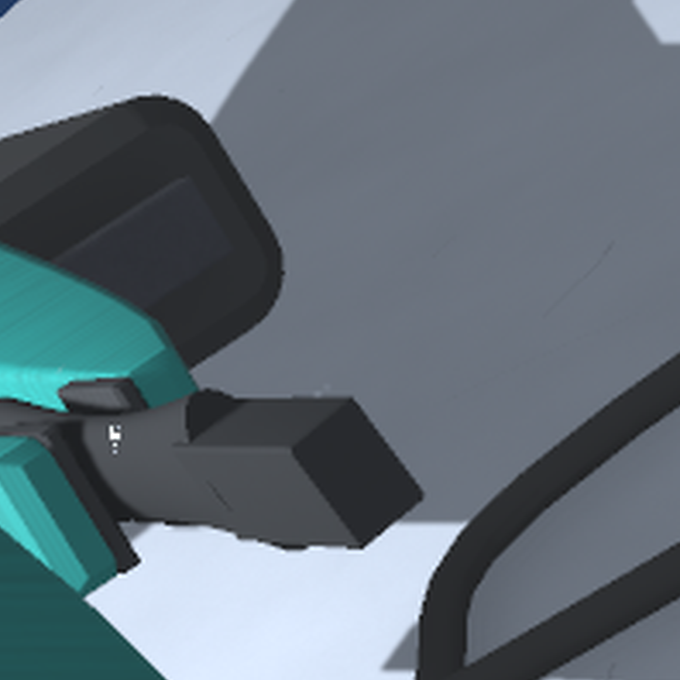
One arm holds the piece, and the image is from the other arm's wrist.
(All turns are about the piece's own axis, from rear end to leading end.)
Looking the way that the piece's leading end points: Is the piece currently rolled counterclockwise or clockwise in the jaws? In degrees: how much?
Clockwise, 6°
